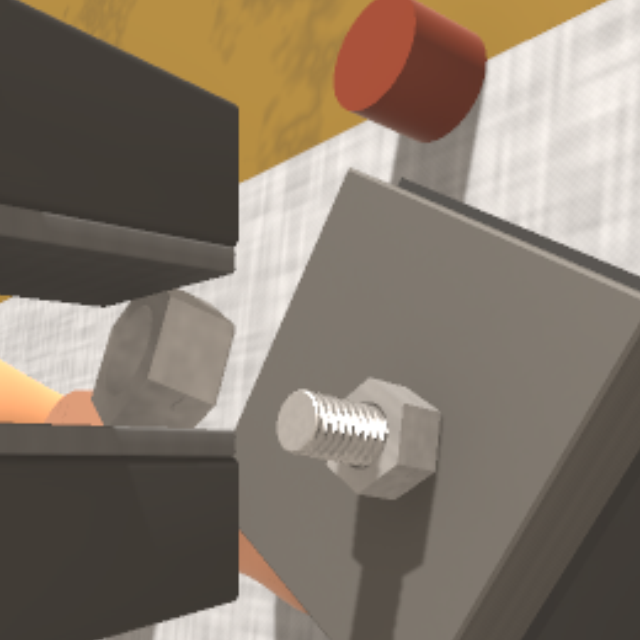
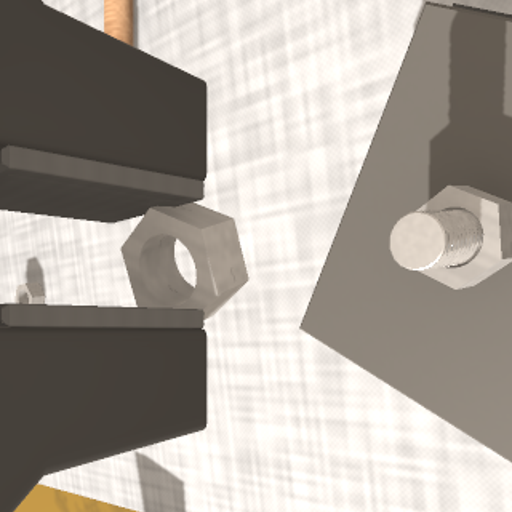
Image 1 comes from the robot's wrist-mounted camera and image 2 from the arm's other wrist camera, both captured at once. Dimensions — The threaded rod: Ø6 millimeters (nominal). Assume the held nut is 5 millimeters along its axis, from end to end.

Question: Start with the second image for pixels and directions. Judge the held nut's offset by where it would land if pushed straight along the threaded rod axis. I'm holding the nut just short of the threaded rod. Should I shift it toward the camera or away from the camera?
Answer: I should shift it toward the camera.

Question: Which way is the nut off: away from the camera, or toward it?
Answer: away

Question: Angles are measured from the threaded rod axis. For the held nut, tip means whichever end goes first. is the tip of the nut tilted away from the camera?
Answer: yes

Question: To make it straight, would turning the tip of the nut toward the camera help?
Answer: Yes

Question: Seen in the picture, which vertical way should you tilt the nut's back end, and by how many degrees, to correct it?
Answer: Up, 10°

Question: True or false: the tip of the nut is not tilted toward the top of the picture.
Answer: False
